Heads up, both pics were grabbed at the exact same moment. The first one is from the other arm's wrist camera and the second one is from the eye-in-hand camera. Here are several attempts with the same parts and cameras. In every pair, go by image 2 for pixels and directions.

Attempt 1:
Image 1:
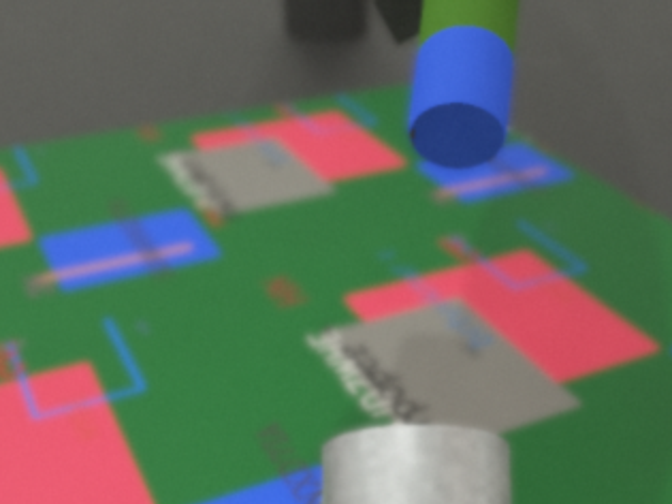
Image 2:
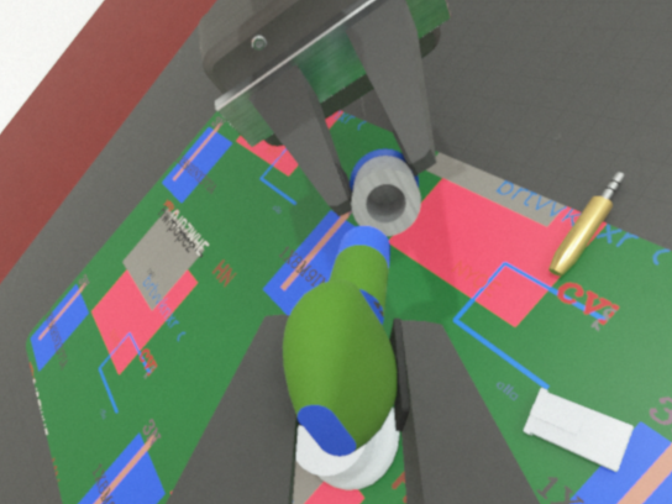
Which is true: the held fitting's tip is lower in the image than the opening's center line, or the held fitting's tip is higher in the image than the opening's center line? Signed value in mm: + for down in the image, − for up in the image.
0.8

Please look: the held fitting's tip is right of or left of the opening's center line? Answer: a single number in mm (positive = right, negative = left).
-4.7

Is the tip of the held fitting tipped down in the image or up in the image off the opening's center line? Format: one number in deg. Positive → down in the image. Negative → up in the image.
-7
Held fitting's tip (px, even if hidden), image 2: [365, 247]

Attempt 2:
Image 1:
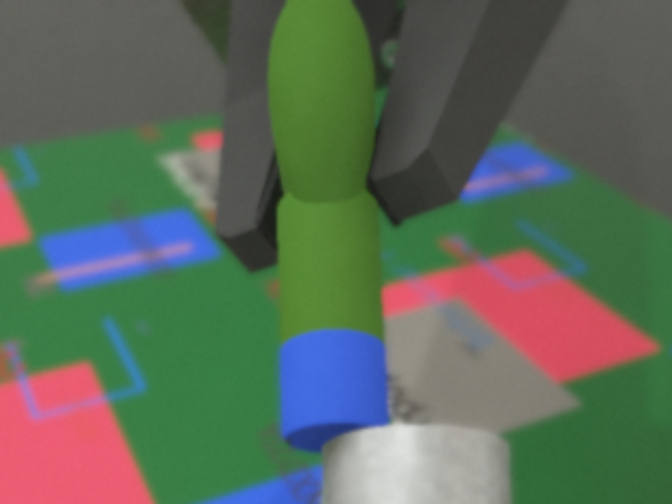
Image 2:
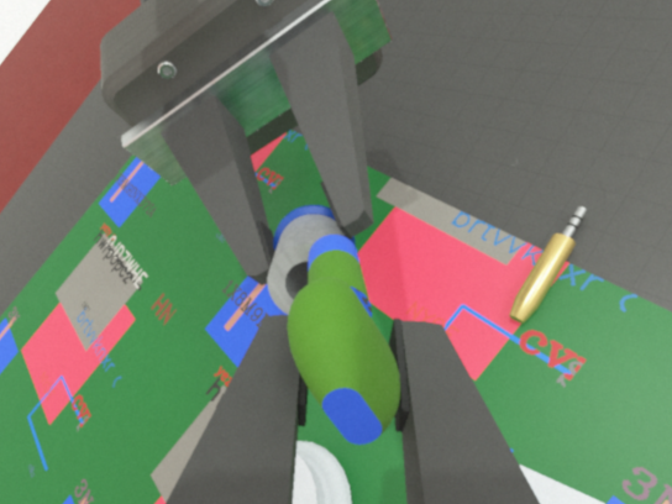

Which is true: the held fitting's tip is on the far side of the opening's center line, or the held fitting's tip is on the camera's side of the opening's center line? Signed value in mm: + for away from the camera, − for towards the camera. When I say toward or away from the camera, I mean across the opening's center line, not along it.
-6.3

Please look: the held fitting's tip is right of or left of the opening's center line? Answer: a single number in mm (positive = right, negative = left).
4.2

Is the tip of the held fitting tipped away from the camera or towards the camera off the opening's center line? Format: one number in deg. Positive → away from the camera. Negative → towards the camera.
0
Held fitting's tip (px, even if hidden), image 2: [332, 257]

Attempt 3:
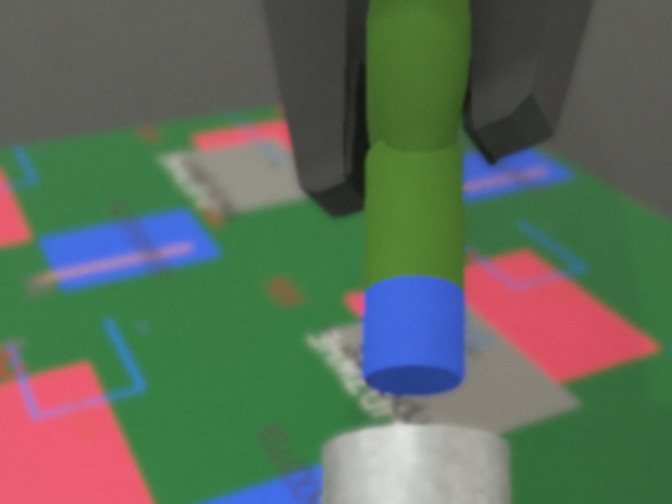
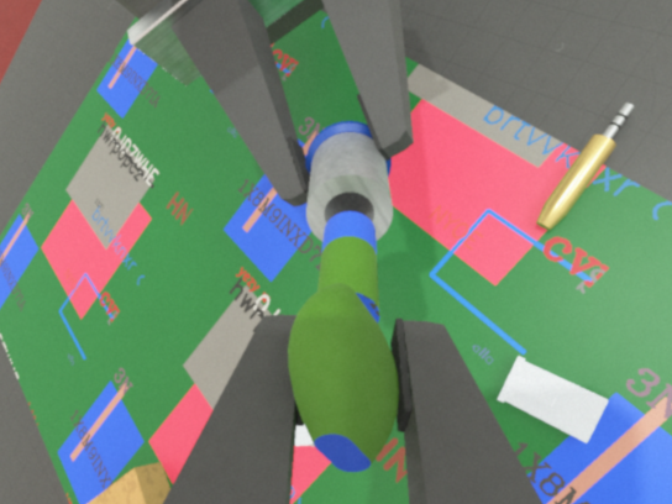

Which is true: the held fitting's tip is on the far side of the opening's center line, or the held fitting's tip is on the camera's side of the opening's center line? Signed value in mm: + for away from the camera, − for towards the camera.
-0.1

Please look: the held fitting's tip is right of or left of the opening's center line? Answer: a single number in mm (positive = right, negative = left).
0.0

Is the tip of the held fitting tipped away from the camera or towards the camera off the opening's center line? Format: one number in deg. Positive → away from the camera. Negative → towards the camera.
0
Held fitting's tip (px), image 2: [349, 232]
